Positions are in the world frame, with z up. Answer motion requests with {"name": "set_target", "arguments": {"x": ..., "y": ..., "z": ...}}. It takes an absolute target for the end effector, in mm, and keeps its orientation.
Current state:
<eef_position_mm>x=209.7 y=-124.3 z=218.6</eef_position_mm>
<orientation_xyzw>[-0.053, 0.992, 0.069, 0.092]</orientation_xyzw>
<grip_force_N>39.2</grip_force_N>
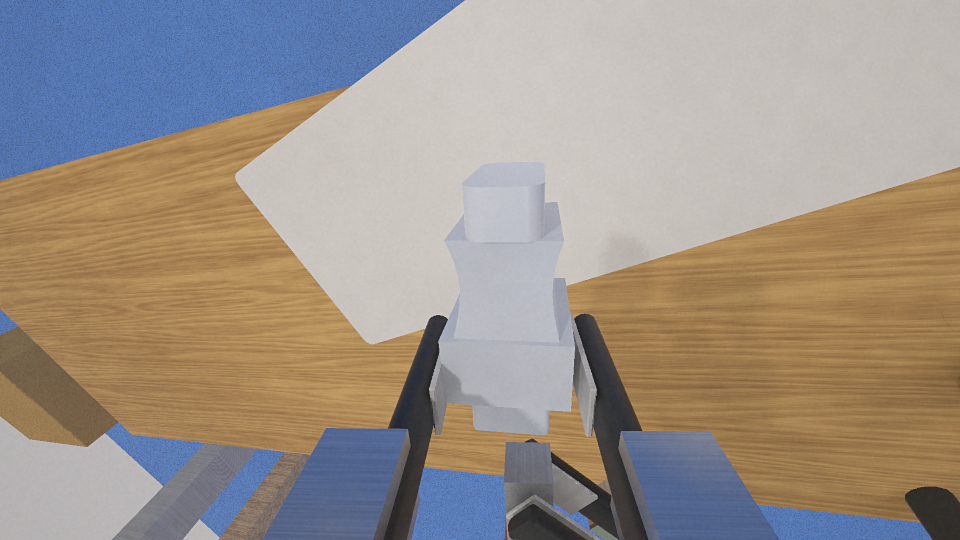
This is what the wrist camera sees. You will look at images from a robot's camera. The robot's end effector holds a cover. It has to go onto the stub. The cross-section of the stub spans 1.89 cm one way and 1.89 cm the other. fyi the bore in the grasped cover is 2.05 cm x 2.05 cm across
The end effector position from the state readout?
x=209.7 y=-124.3 z=218.6

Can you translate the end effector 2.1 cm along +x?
{"name": "set_target", "arguments": {"x": 230.7, "y": -124.3, "z": 218.6}}

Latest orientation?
[-0.053, 0.992, 0.069, 0.092]
